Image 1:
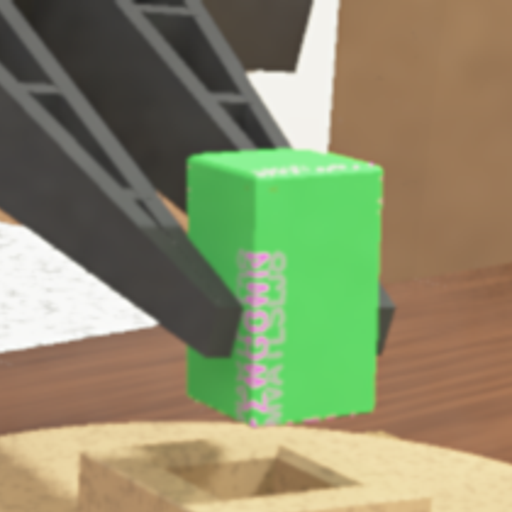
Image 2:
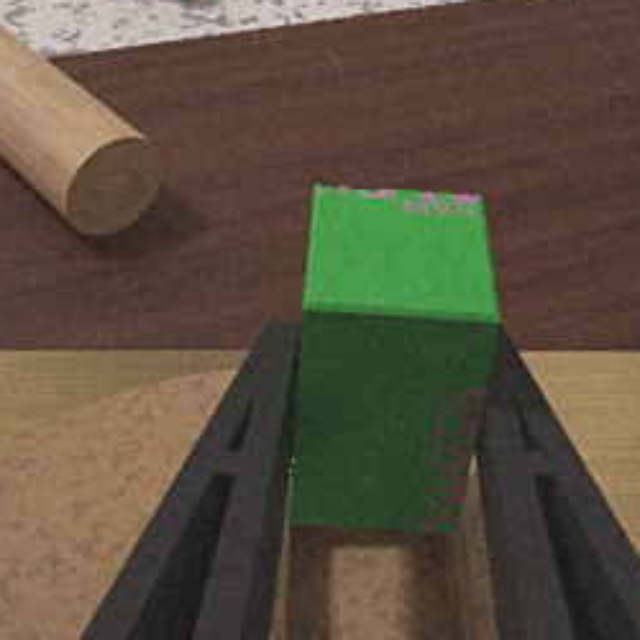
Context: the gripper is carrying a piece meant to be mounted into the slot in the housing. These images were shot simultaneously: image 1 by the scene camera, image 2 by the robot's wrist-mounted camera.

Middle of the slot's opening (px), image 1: [252, 471]
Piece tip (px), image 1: [278, 406]
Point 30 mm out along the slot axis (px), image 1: [266, 260]
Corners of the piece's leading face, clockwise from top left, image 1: [191, 398], [302, 384], [368, 413], [253, 429]
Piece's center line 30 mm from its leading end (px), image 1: [283, 187]
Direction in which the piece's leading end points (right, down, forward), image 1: [-0.01, 0.94, 0.33]
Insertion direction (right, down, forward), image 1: [-0.06, 0.95, 0.32]
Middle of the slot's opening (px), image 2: [372, 557]
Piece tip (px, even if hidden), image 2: [373, 458]
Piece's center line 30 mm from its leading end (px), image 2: [397, 270]
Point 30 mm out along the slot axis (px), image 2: [383, 381]
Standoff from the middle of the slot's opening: 11 mm
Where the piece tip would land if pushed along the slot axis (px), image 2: [370, 515]
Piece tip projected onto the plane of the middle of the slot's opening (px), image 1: [273, 481]

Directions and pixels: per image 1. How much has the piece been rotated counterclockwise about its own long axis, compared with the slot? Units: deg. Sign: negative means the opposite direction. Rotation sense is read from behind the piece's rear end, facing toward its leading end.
-2

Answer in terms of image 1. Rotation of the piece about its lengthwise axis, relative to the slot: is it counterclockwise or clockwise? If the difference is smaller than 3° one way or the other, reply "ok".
ok

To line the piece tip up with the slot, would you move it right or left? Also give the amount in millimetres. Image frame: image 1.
Left, 3 mm

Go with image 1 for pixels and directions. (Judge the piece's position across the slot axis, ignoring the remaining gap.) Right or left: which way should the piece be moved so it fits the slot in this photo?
left

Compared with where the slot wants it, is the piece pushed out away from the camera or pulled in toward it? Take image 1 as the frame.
Pulled in

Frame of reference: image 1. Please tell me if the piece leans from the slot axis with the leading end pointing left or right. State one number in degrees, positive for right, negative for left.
3

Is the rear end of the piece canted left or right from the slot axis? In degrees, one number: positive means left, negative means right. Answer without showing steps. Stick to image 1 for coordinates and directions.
3

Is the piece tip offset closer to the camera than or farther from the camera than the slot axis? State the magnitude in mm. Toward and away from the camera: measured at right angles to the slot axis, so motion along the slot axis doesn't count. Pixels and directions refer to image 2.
Farther, 5 mm

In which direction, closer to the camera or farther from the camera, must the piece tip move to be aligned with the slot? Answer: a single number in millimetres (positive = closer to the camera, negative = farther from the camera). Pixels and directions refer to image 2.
5
